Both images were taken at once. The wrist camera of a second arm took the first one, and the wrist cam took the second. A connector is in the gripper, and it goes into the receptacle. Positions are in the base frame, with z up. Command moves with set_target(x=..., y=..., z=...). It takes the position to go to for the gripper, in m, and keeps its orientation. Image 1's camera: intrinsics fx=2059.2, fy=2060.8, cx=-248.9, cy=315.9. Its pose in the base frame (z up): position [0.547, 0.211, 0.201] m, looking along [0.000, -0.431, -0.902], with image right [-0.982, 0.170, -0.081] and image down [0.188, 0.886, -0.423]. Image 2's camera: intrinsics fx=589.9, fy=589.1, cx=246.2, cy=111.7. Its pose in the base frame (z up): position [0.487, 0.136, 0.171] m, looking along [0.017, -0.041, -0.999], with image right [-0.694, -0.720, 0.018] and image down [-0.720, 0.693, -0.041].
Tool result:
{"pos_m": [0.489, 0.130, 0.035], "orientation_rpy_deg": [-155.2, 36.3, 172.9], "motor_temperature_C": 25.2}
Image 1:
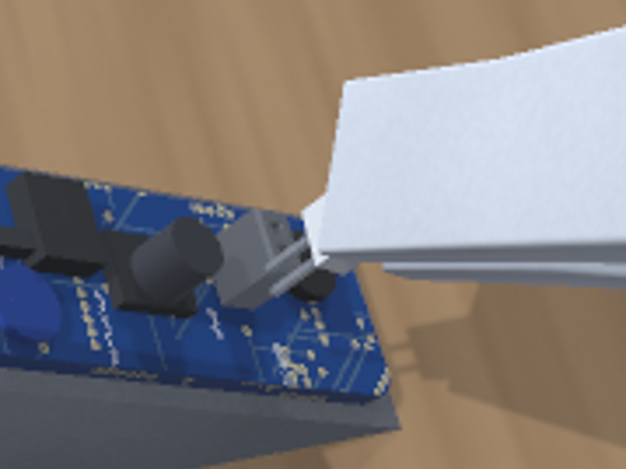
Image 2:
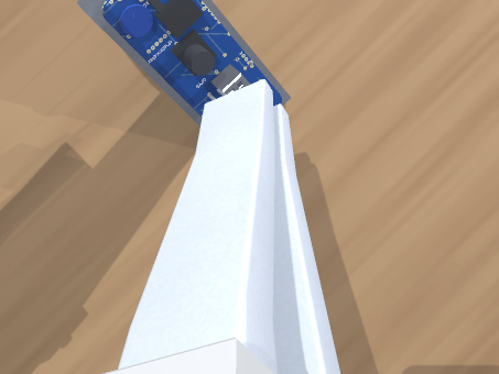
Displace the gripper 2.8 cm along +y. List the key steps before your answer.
Now at [0.489, 0.130, 0.035]
Move by [0.000, 0.028, 0.000]
x: 0.489 + 0.000 = 0.489
y: 0.130 + 0.028 = 0.158
z: 0.035 + 0.000 = 0.035
Answer: set_target(x=0.489, y=0.158, z=0.035)
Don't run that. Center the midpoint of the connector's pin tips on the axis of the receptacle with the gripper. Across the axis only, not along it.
set_target(x=0.486, y=0.125, z=0.033)
